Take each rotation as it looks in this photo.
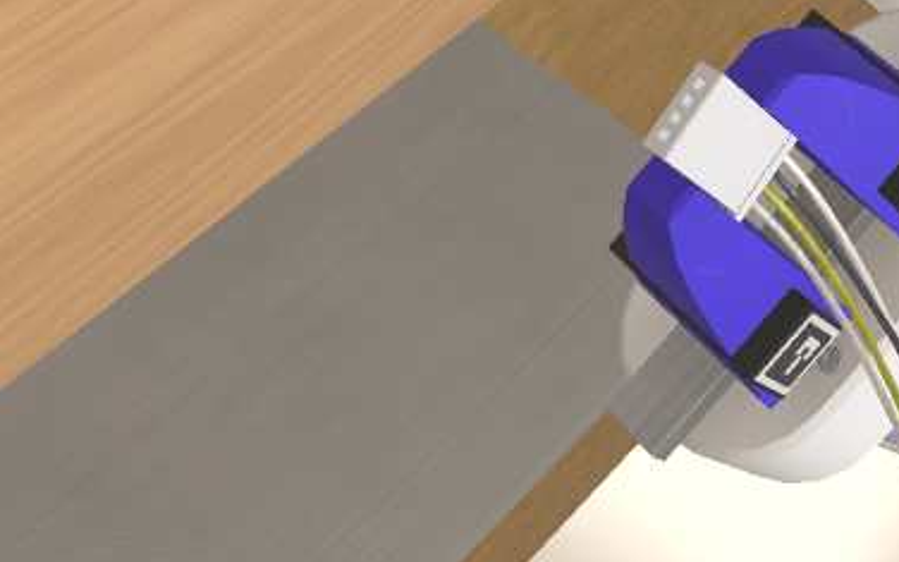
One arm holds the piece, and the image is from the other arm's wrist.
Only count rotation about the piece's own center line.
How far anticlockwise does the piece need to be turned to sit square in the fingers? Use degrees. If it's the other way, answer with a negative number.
-7
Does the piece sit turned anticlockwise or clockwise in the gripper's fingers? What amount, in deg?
Anticlockwise, 7°
